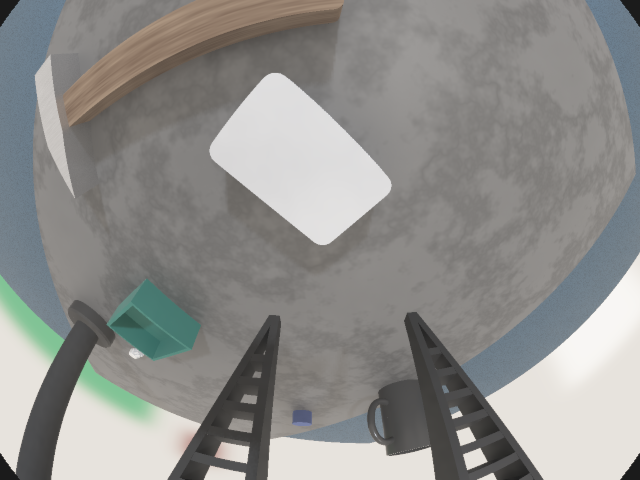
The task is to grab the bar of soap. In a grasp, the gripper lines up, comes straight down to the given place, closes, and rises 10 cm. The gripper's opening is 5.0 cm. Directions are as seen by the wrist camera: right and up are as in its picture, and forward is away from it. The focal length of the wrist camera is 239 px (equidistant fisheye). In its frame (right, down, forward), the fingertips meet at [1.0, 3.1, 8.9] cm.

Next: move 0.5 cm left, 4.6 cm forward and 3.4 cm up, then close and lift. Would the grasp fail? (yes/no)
yes

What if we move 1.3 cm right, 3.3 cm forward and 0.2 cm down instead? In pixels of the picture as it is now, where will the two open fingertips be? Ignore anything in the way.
[314, 303] and [406, 300]

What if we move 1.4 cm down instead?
[281, 351] and [402, 347]

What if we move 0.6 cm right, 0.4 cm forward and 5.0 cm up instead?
[295, 190] and [416, 193]

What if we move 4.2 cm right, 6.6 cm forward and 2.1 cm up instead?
[360, 255] and [429, 254]
